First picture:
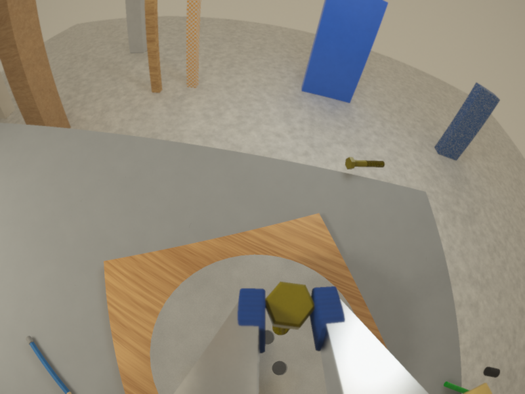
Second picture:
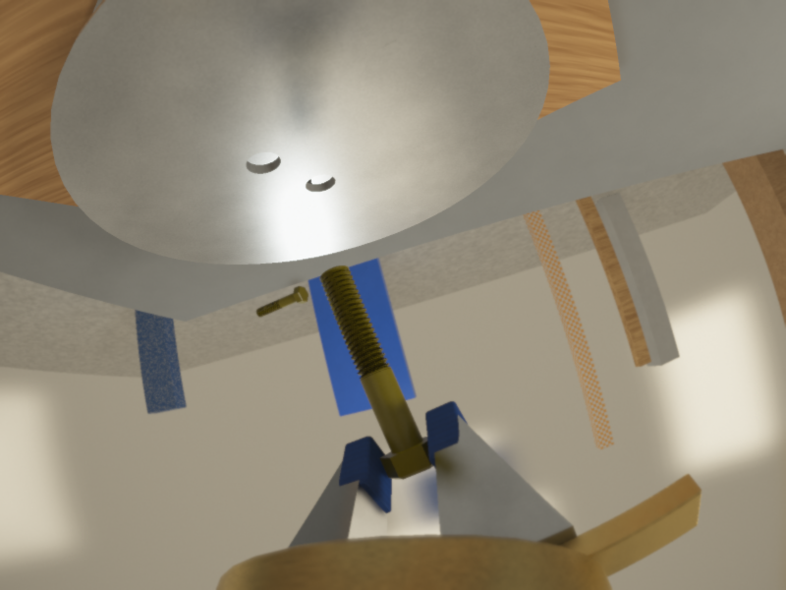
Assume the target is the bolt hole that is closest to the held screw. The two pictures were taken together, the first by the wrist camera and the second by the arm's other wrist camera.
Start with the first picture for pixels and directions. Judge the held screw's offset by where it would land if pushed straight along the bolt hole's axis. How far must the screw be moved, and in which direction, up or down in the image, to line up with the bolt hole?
4 mm down
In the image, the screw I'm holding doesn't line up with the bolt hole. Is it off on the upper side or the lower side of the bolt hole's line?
upper
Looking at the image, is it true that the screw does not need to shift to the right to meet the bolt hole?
Yes
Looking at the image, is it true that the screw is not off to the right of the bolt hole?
No
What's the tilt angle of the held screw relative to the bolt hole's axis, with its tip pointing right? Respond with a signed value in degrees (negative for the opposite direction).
9
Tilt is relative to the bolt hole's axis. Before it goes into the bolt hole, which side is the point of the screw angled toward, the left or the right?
It's angled toward the right.
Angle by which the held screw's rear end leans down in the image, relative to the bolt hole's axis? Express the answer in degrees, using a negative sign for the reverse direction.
0
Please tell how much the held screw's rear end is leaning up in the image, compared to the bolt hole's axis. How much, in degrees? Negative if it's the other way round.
0
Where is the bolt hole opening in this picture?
[267, 337]
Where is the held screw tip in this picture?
[280, 327]
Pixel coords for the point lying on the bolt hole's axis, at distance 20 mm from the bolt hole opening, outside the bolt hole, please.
[271, 334]
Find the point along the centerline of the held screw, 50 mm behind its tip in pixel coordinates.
[285, 314]
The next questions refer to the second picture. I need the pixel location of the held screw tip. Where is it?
[334, 272]
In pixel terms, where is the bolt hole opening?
[320, 183]
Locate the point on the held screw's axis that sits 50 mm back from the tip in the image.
[387, 400]
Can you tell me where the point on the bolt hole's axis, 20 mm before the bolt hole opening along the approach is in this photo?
[329, 227]
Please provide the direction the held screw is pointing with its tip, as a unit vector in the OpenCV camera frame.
[-0.40, -0.88, 0.27]
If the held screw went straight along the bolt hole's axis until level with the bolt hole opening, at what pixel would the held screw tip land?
[316, 190]
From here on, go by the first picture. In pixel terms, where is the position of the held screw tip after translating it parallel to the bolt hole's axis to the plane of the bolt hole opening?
[271, 333]
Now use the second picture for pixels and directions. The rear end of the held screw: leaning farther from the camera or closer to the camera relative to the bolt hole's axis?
closer
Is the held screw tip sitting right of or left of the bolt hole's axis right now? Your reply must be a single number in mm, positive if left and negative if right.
2
